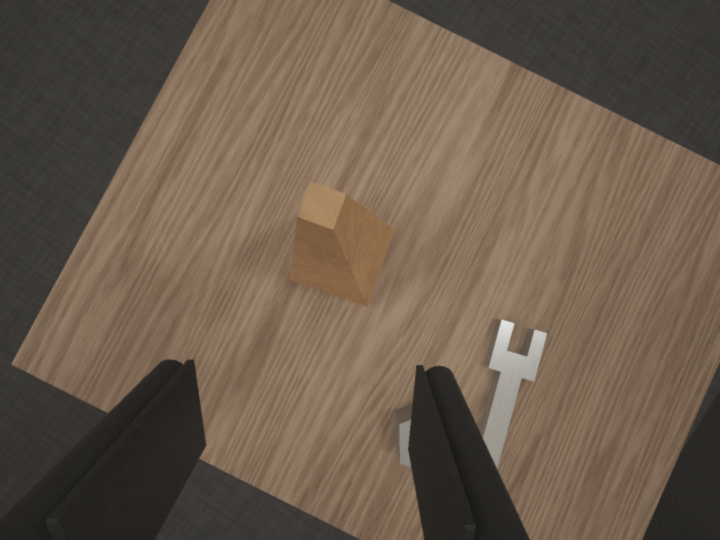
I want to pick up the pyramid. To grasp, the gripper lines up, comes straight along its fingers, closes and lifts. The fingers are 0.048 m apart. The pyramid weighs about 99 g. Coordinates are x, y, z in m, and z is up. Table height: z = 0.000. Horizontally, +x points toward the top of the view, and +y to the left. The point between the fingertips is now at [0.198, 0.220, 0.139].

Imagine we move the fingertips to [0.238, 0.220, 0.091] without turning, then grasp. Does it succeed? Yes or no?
Yes

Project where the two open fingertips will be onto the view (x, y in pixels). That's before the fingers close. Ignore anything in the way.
[261, 249] and [386, 253]

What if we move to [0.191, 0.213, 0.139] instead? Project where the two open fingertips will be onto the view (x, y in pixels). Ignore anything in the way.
[232, 436] and [442, 441]

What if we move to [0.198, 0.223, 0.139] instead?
[188, 403] and [399, 408]
